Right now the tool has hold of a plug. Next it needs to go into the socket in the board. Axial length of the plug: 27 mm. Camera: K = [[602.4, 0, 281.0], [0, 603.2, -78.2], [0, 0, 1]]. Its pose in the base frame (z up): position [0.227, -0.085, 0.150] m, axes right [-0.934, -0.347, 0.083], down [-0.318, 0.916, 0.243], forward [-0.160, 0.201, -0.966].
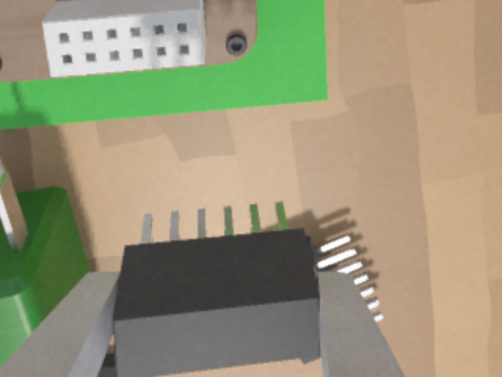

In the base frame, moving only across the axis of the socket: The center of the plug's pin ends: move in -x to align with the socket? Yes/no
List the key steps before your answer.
Move right ≈ -24.6 mm, along [-0.99, -0.16, 0.00]
Move away from the camera ≈ -23.8 mm, along [-0.16, 0.99, 0.00]
x: -24.6 × -0.99 + -23.8 × -0.16 = 28.2 mm
So: no

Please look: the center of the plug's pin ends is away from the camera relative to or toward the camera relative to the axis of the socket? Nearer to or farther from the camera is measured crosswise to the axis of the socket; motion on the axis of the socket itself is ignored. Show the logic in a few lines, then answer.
Leading end at [214, 222], socket at [124, 43]
Gap along the axis ≈ 22.5 mm
Pushed straight in, it lands at [217, 152]
Its miss has a component of 95.3 px away from the camera
Scale that way ≈ 4.01 px/mm
Offset = 95.3 / 4.01 = 23.8 mm
So: away

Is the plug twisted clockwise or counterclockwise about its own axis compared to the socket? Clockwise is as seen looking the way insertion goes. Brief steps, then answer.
Across its leading end, its midline runs from [145, 229] to [282, 216]
Matched to the socket, that would run from [145, 232] to [282, 213]
So it's rolled about 3° clockwise
So: clockwise

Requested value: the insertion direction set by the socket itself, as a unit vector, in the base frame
[0.00, 0.00, -1.00]

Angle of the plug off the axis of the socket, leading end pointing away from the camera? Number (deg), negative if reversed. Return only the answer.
4

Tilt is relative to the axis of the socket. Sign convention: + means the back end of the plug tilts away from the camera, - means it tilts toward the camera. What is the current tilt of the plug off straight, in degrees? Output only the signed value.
-4

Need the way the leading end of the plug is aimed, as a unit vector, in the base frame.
[0.03, 0.08, -1.00]

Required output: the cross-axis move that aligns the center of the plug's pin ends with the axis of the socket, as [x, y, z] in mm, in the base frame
[28.0, -19.6, 0.0]

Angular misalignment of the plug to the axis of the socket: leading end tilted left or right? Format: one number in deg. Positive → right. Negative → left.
-2

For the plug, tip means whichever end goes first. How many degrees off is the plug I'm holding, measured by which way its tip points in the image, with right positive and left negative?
-2°

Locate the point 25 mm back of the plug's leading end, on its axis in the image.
[219, 329]

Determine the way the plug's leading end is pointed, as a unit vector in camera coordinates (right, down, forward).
[-0.13, -0.18, 0.97]

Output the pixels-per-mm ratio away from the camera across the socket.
4.2

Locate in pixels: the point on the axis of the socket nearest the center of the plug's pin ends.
[103, 98]

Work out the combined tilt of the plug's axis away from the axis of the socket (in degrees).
5 deg
